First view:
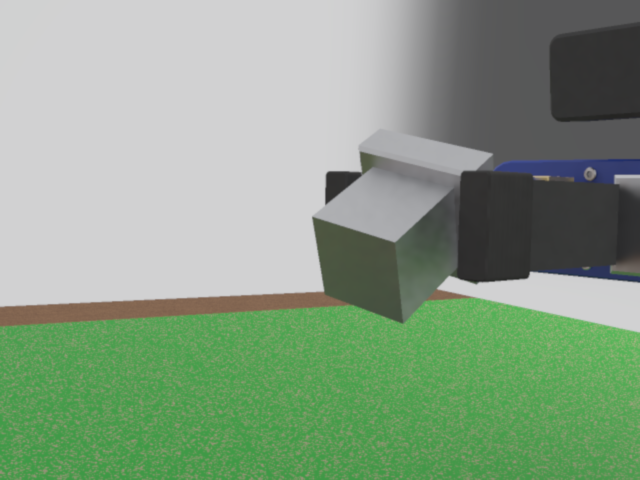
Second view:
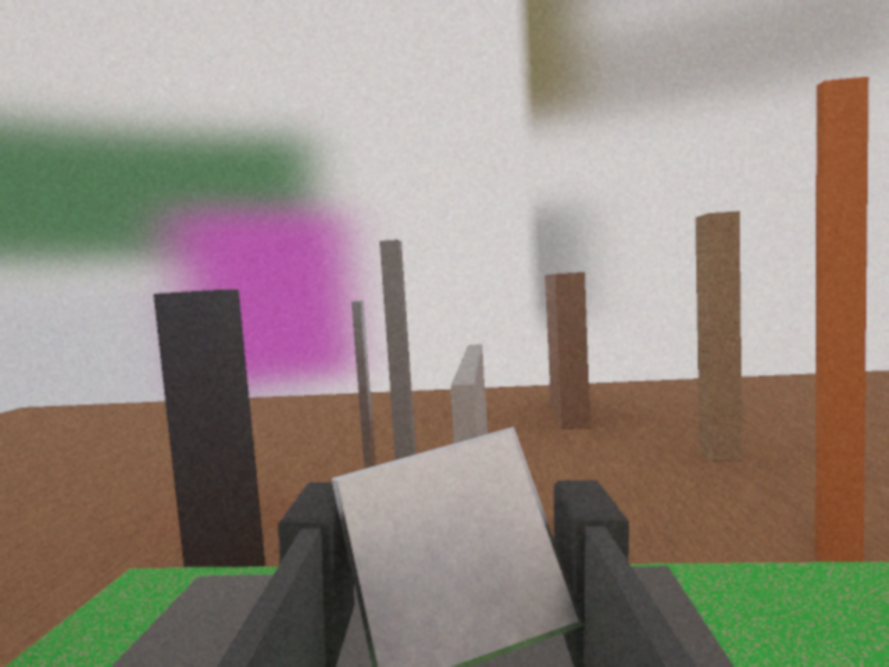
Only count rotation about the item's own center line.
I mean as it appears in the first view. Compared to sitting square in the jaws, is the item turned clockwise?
Yes
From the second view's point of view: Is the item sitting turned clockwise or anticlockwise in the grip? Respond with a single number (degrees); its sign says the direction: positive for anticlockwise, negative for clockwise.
16
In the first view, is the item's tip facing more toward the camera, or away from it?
Toward
